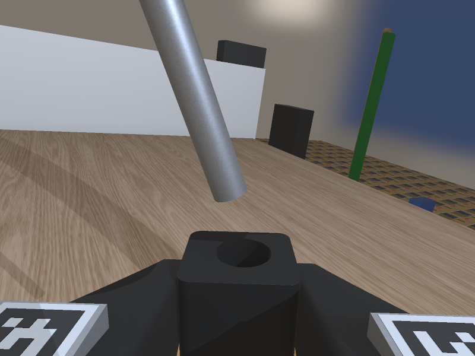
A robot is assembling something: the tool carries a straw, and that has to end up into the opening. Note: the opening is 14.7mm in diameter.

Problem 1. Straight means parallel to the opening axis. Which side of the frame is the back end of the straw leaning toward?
Left

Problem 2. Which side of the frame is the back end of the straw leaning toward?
Left

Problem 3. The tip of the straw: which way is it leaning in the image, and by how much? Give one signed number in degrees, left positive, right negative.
-19°

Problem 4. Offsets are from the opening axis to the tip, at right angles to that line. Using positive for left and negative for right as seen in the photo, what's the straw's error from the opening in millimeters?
+4 mm

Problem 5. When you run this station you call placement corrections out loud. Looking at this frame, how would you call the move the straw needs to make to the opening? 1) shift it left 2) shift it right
2

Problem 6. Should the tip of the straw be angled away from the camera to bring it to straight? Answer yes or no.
no

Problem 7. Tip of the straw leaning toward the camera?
No

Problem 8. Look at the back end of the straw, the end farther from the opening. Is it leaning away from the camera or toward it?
Toward it

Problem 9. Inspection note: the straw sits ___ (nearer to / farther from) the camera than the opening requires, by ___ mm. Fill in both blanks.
Farther from, 9 mm
